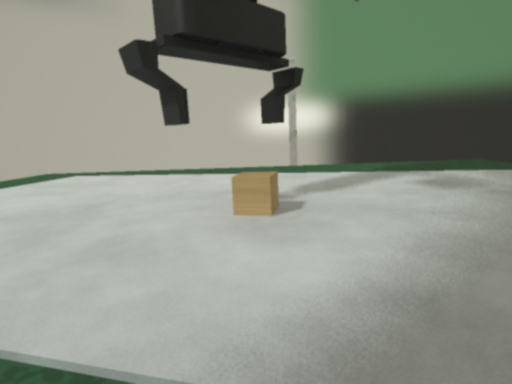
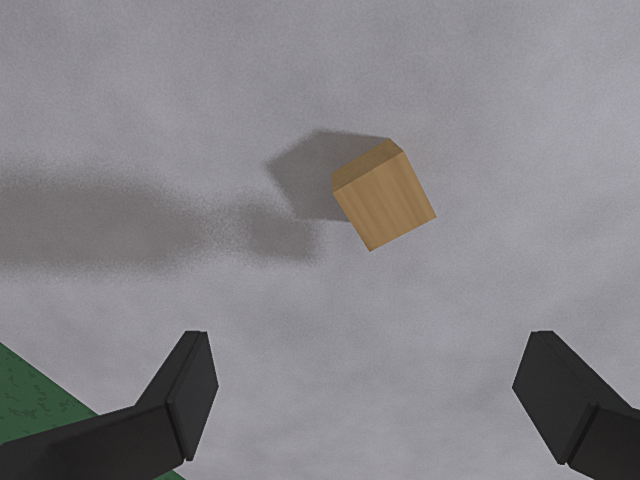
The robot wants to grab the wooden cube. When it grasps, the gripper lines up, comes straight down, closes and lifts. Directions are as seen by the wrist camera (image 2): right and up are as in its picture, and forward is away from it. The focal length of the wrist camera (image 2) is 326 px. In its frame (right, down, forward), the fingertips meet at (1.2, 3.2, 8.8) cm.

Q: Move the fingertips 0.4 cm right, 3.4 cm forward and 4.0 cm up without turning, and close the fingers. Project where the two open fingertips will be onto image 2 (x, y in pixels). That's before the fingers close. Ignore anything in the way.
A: (254, 220) and (474, 219)

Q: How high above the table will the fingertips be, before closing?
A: 1.0 cm

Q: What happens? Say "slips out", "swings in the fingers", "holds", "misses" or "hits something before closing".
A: holds

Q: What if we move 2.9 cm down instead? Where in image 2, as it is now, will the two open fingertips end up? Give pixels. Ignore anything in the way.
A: (213, 466) and (520, 468)

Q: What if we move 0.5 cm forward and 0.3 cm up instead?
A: (219, 344) and (509, 344)

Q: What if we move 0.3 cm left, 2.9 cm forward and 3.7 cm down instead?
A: (230, 432) and (460, 434)

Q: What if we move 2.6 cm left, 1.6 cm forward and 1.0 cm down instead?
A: (148, 371) and (406, 372)

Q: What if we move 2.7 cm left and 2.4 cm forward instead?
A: (156, 334) and (396, 334)
